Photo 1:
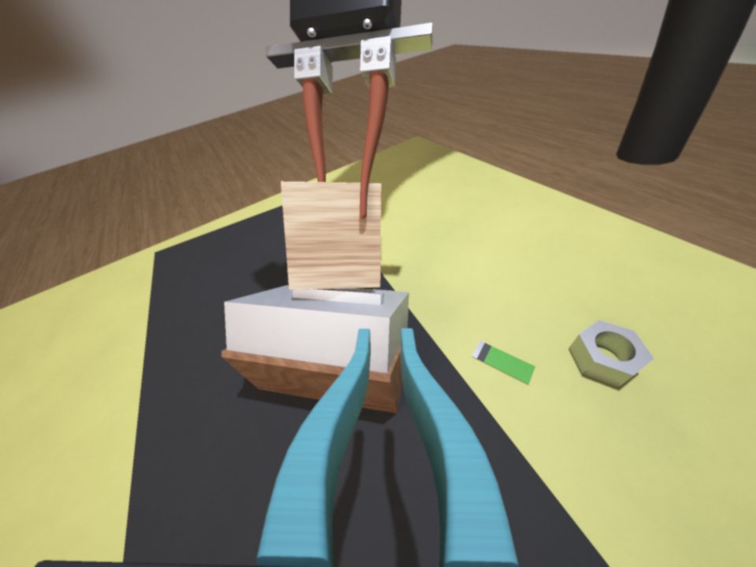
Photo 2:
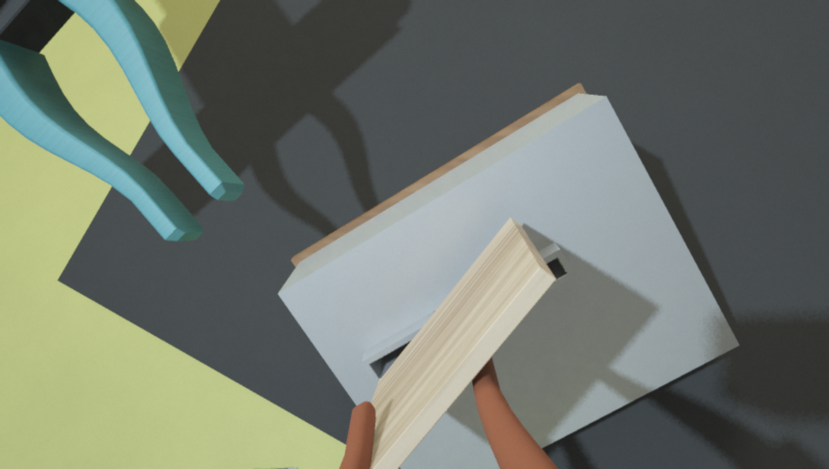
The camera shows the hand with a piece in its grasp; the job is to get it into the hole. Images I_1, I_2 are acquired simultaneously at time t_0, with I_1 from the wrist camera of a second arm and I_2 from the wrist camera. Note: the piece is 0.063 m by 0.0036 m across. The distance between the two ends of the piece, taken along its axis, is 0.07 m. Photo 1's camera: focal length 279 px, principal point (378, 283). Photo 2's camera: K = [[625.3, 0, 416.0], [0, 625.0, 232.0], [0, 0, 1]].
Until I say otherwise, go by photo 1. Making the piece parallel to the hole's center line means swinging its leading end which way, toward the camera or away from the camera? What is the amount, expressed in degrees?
6° toward
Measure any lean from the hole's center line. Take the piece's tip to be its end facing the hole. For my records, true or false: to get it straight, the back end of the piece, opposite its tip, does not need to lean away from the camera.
False
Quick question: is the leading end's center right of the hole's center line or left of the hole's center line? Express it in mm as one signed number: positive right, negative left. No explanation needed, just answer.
-1.3
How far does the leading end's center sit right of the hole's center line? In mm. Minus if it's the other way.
-1.3
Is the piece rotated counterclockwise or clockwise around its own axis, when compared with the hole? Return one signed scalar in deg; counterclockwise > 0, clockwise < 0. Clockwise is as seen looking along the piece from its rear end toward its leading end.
21
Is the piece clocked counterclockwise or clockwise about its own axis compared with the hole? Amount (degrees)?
21° counterclockwise
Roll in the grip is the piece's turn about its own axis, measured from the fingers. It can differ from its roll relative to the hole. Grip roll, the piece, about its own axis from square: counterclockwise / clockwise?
Counterclockwise
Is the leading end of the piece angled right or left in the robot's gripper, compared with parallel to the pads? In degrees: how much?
0°
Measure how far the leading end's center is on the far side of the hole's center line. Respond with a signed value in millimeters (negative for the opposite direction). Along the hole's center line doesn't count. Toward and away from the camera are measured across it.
-8.0
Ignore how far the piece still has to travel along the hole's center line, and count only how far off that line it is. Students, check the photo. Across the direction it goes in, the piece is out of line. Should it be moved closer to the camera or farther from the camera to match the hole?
Farther
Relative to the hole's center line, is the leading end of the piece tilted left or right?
Right
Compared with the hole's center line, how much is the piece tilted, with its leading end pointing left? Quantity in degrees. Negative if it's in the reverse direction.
-2
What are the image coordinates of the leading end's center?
(335, 287)
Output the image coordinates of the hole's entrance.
(337, 289)
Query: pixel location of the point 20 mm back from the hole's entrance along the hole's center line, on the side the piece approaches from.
(337, 262)
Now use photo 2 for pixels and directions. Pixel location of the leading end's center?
(447, 305)
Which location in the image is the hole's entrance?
(466, 320)
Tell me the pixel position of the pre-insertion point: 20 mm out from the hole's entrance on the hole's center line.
(470, 348)
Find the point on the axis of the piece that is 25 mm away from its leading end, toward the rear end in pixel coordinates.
(445, 331)
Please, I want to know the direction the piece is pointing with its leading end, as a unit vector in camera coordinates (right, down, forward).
[0.08, -0.15, 0.99]
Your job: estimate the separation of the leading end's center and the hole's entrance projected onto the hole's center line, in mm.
2.9
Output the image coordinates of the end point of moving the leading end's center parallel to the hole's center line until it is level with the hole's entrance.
(447, 301)
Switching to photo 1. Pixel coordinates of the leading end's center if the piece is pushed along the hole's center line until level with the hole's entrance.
(335, 291)
